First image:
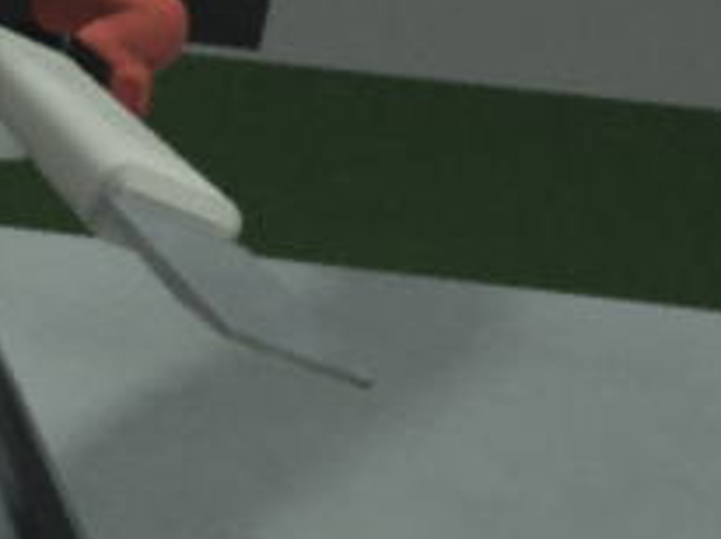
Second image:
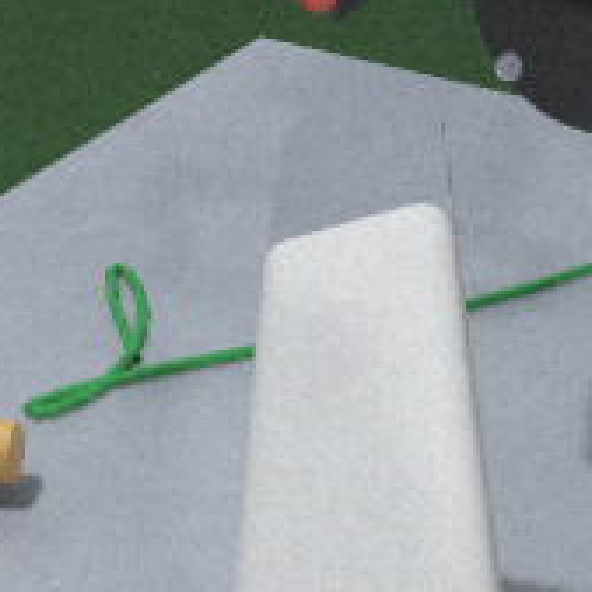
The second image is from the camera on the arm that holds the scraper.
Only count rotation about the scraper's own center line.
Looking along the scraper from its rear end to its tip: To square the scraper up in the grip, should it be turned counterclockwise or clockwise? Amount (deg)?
clockwise, 16 degrees
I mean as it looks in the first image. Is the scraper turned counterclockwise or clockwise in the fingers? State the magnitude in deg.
clockwise, 16 degrees
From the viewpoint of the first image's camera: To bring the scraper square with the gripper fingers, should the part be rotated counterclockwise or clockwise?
counterclockwise
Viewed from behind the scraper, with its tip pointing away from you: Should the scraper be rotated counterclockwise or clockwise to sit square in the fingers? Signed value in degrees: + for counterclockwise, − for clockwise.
-16
